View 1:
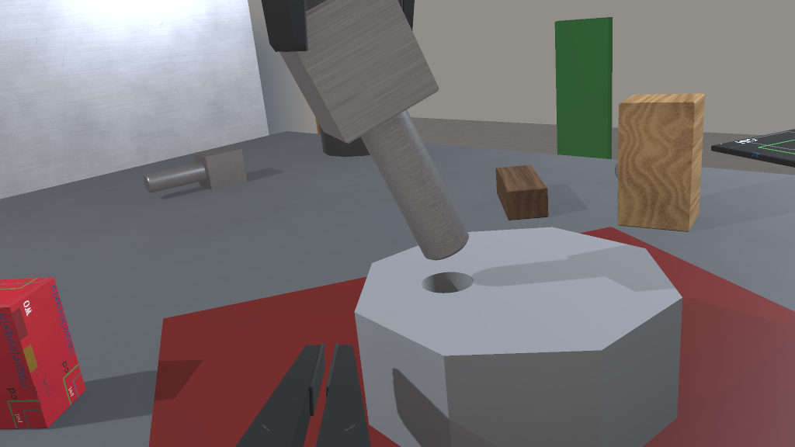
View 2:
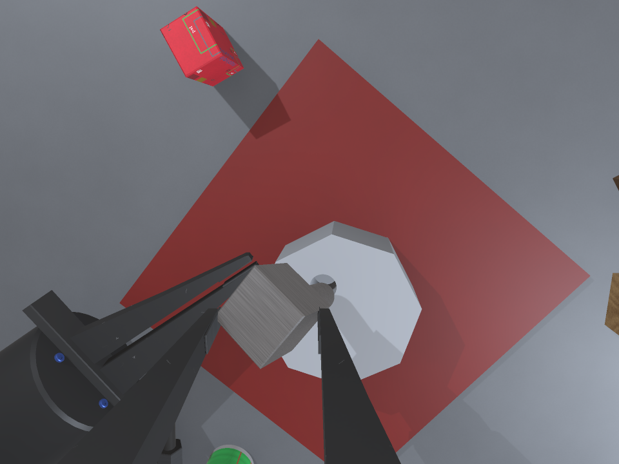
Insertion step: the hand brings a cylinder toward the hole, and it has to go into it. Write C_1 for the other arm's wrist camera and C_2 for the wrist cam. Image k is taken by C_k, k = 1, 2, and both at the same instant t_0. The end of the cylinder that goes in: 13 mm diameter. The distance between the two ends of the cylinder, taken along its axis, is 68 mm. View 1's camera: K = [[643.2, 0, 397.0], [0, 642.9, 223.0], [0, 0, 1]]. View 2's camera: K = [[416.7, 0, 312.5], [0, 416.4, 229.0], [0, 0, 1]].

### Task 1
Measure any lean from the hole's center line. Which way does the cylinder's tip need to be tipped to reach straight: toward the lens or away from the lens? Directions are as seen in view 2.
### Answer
Toward the lens, by 12°.
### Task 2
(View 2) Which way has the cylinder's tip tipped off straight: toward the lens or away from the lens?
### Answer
Away from the lens, by 12°.
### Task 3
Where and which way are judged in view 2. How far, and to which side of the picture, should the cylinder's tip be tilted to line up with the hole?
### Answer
18° to the left
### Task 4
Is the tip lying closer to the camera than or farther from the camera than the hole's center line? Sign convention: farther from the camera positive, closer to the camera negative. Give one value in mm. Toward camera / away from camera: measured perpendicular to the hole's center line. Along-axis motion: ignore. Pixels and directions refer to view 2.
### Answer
+0.7
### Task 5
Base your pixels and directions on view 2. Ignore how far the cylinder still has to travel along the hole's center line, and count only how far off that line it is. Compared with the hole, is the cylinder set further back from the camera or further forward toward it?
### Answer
Further back
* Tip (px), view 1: (447, 247)
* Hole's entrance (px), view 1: (447, 282)
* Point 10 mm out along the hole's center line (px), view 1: (444, 247)
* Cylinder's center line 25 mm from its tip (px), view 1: (405, 166)
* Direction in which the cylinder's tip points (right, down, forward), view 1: [0.44, 0.82, 0.35]
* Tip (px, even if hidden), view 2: (322, 295)
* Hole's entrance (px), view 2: (323, 287)
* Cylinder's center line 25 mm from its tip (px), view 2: (303, 301)
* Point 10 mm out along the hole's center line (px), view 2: (321, 294)
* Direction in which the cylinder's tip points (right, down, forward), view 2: [0.35, 0.04, 0.94]
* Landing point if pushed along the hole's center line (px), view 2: (323, 288)
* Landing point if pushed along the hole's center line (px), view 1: (450, 282)
